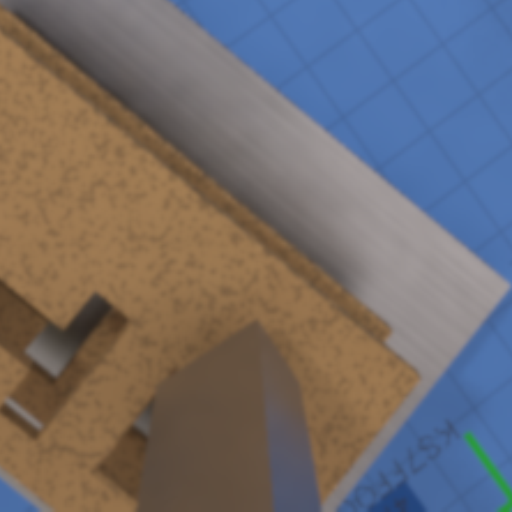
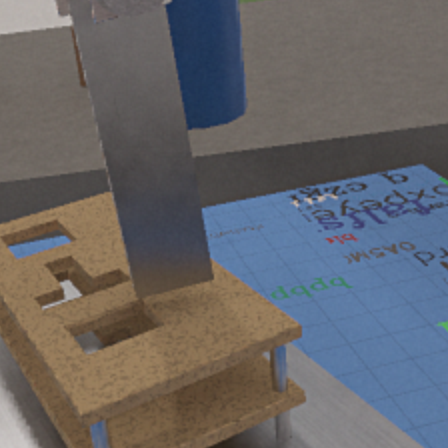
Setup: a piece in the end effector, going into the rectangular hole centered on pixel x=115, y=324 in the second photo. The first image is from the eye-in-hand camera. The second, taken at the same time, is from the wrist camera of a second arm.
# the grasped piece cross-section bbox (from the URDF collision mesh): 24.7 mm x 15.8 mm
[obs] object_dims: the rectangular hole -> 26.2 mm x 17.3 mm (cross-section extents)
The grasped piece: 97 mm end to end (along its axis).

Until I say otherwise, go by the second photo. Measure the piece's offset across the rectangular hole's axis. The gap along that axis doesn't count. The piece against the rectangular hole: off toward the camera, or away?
away

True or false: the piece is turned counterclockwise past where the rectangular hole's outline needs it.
False

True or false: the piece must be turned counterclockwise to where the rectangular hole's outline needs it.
True

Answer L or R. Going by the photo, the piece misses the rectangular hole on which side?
R

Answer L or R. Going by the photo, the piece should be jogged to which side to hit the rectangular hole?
L

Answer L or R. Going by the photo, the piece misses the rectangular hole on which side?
R

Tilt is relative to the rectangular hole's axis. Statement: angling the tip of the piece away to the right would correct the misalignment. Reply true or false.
false
